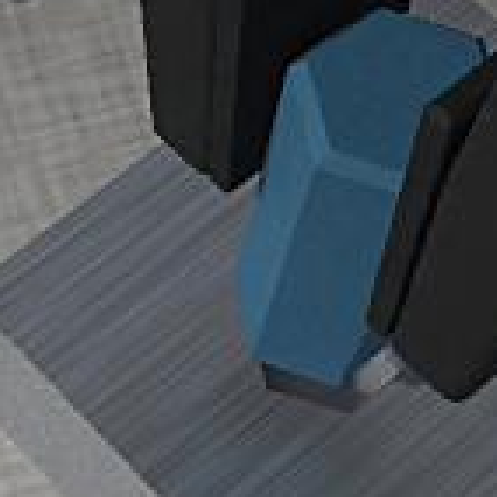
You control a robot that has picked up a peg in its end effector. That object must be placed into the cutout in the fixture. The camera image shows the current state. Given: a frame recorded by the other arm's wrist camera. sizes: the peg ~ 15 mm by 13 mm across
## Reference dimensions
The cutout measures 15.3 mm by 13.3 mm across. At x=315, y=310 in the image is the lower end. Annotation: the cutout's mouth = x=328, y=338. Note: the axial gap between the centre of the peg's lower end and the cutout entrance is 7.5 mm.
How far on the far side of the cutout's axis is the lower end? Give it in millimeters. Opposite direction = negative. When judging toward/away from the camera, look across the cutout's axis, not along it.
-2
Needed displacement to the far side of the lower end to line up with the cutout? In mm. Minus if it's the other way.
2
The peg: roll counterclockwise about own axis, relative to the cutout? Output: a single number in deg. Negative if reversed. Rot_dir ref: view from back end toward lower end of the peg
0.0
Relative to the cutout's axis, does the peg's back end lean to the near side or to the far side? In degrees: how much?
2.5 deg to the near side
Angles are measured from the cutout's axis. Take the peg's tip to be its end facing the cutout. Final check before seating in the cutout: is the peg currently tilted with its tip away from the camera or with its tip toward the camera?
It is tilted with its tip 2.5° away from the camera.
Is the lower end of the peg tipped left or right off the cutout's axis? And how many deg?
4.2 deg left
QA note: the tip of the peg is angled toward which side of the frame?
Left
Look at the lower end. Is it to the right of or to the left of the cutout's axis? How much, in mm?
2 mm left
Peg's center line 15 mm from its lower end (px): x=353, y=217
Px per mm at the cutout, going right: 11.1
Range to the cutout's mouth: 12.2 cm
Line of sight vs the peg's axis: 29.0 deg
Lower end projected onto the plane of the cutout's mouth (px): x=304, y=353
